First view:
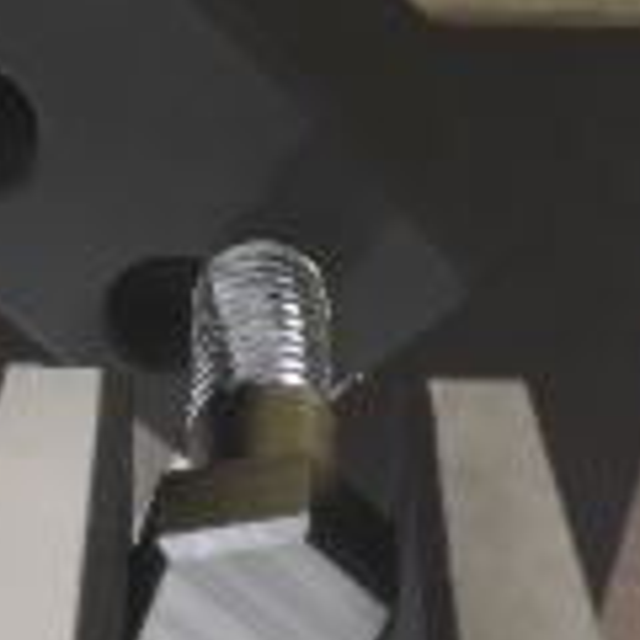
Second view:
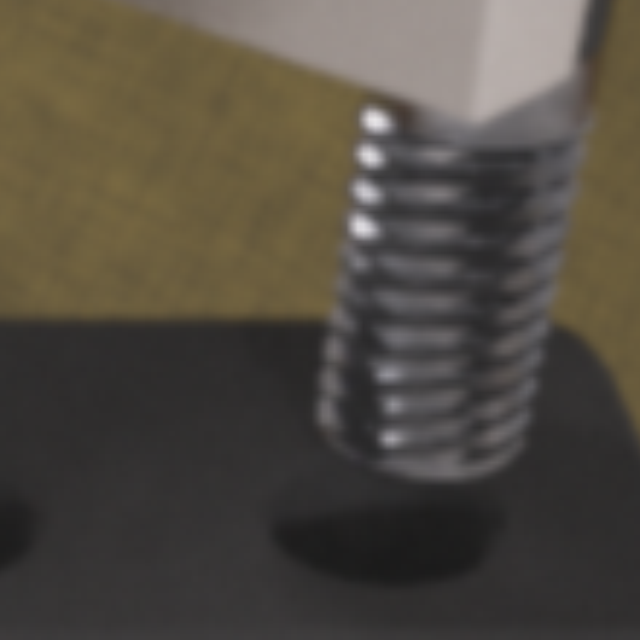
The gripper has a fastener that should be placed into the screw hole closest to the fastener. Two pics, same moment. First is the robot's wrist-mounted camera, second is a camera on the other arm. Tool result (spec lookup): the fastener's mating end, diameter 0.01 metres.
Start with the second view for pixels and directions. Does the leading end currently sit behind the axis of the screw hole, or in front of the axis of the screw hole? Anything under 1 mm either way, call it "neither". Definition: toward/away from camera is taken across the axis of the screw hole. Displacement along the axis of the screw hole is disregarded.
Behind
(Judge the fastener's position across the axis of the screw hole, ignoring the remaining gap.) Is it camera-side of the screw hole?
No.
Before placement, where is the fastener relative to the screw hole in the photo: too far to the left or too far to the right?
It's too far to the right.
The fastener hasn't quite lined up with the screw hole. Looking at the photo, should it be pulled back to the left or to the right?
It should be pulled back to the left.
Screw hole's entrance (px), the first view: (173,315)
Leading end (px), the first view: (260,293)
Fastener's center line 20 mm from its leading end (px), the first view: (260,468)
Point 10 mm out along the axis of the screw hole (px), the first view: (168,397)
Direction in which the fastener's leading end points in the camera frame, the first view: [0.02, -0.70, 0.71]
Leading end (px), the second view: (418,432)
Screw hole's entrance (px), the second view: (379,512)
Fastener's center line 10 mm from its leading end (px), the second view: (452,237)
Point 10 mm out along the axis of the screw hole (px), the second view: (411,313)
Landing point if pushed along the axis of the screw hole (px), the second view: (417,438)
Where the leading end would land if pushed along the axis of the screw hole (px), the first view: (260,291)
